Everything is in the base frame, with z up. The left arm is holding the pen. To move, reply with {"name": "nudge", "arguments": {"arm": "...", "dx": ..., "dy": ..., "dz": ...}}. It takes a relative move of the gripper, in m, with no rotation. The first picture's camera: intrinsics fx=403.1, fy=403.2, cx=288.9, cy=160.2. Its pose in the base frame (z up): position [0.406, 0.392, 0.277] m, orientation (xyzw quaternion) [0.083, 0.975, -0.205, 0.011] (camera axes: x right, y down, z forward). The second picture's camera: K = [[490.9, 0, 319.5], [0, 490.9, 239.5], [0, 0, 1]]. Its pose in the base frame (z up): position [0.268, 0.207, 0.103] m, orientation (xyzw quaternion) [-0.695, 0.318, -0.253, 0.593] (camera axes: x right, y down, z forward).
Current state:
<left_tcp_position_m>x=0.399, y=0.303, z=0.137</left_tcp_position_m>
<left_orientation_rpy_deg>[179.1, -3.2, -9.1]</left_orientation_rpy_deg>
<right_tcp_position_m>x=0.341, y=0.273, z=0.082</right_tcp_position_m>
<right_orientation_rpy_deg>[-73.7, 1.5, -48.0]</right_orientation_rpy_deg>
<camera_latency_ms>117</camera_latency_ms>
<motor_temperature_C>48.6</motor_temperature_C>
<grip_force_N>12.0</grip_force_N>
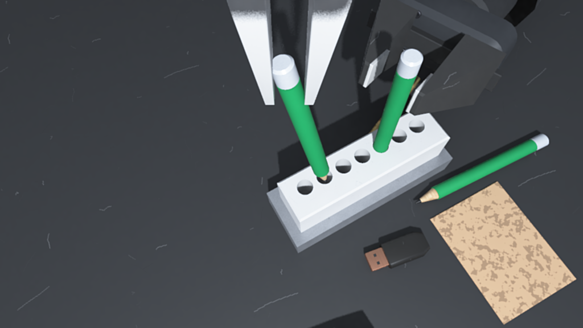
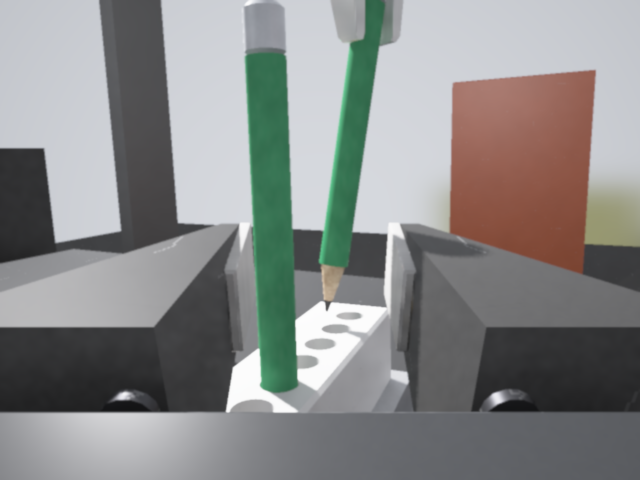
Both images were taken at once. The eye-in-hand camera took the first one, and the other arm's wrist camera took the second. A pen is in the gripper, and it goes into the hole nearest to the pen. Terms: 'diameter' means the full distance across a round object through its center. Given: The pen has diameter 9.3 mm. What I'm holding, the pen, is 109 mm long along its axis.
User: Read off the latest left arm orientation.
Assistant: [179.1, -3.2, -9.1]

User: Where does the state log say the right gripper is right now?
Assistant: x=0.341, y=0.273, z=0.082
